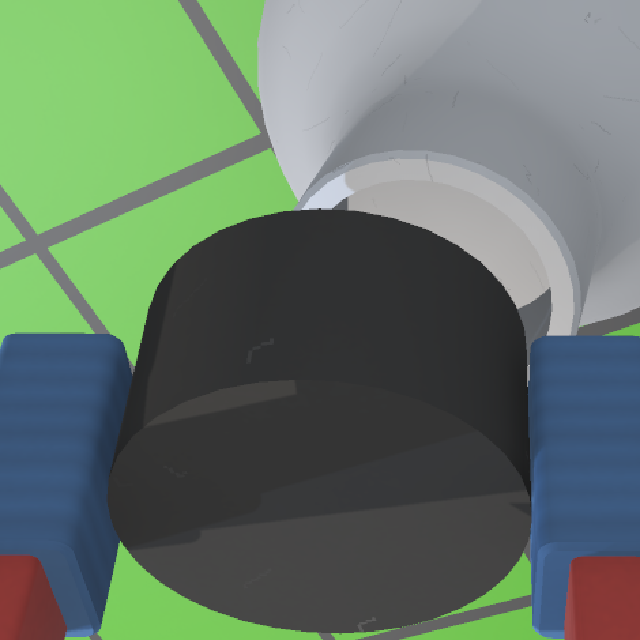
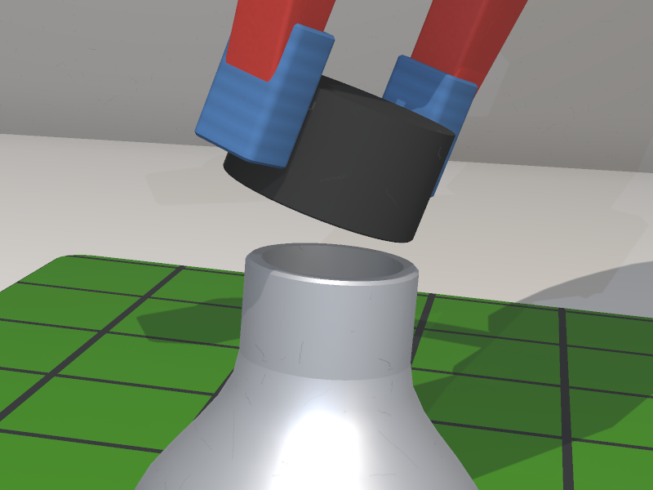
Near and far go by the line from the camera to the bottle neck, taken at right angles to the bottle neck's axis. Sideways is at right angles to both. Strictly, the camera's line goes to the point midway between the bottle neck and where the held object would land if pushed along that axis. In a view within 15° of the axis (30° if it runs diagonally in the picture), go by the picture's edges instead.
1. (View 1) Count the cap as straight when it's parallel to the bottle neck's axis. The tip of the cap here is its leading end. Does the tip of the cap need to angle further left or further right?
Further right

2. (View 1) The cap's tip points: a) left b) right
a

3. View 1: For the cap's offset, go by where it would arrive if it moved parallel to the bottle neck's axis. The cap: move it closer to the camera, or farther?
Closer

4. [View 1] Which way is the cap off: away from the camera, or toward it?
away

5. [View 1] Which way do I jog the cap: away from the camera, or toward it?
toward

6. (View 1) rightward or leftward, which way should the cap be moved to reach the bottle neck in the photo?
rightward

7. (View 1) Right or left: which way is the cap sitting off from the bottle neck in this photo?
left

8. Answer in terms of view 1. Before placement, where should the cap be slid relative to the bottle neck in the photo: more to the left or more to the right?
It should be slid more to the right.

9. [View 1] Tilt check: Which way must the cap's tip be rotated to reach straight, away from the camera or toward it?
The tip must be rotated 8° away from the camera.

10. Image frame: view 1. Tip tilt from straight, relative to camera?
8° toward the camera.
